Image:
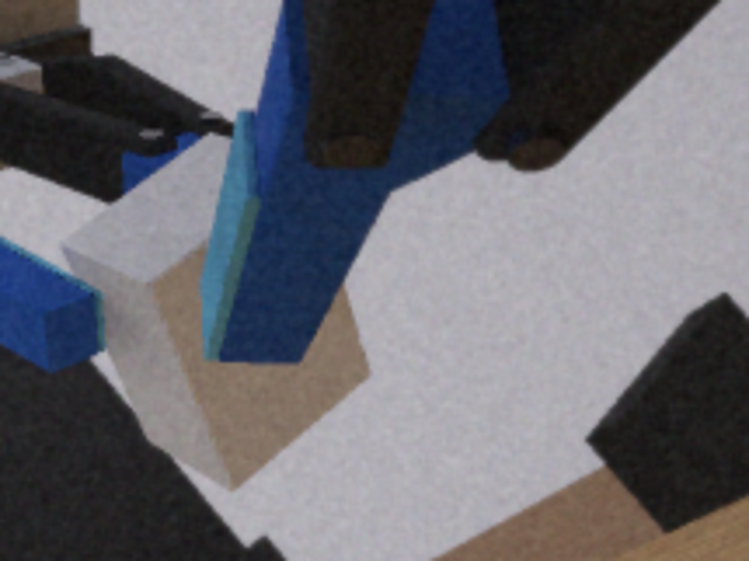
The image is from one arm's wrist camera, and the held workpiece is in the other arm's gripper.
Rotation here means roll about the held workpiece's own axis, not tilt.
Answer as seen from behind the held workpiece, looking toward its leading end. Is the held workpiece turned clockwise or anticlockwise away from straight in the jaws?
Clockwise
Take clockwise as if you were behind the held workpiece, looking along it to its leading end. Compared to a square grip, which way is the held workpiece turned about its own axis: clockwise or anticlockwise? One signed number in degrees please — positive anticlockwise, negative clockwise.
-18
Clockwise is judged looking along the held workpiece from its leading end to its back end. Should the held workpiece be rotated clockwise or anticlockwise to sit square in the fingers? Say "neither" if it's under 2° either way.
Clockwise
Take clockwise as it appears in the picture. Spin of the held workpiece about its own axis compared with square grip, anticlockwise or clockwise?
Anticlockwise
